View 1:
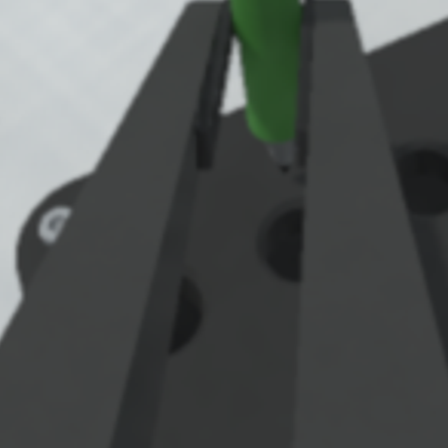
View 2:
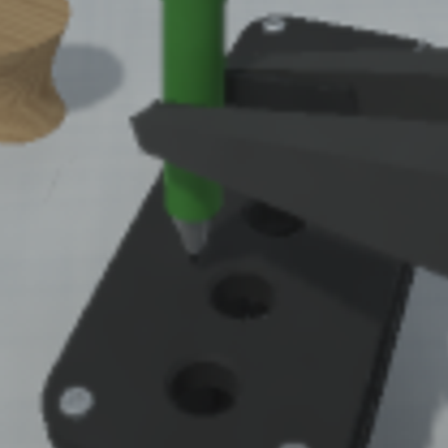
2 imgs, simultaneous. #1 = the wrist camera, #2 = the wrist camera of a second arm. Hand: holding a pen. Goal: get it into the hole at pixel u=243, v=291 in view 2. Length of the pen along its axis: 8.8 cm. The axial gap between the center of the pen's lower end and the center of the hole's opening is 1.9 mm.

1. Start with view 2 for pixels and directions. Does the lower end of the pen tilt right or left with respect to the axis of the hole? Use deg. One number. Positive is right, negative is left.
-1.3
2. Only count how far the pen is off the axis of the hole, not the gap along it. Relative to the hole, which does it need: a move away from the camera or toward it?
toward
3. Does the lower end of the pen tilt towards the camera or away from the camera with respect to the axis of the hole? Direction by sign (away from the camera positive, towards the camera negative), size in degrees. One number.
2.9
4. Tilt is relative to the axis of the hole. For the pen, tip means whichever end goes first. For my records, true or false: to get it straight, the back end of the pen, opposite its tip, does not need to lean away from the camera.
False
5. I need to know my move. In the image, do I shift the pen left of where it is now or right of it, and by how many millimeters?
Right of it, 6.7 mm
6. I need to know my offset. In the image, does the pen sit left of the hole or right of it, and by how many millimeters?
Left of it, 6.7 mm
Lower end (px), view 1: [285, 170]
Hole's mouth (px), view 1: [301, 239]
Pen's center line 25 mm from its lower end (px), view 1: [270, 41]
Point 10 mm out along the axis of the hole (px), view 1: [298, 188]
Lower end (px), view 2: [193, 262]
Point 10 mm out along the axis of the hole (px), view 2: [243, 238]
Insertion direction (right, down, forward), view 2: [-0.04, 0.67, 0.74]
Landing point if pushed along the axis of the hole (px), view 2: [194, 272]
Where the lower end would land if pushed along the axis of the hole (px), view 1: [285, 180]
